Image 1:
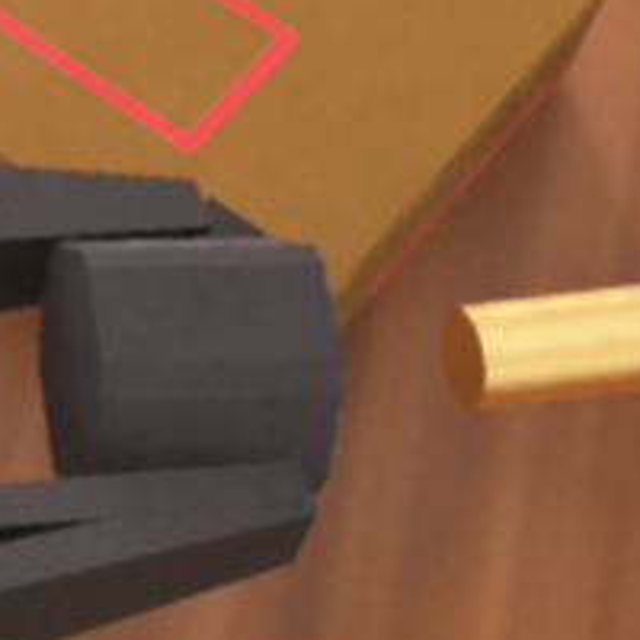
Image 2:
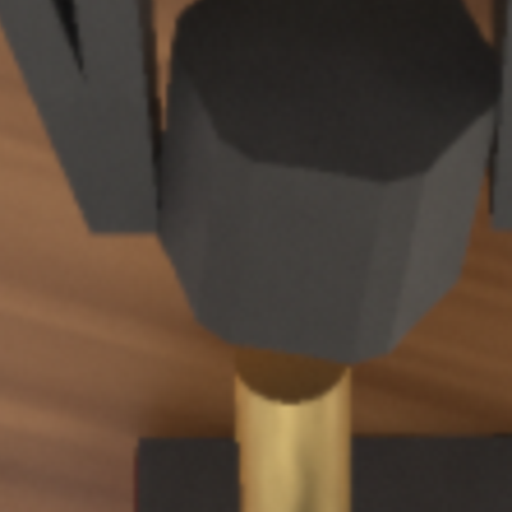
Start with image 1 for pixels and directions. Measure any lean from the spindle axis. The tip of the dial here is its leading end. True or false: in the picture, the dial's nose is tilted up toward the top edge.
False
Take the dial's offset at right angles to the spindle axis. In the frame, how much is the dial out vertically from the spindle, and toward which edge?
1.1 mm, toward the top edge
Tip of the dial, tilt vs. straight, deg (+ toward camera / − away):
4°
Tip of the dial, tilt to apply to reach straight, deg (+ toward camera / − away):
-4°
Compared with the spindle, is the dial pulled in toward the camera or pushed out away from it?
Pushed out
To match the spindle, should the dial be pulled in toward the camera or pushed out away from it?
Pulled in
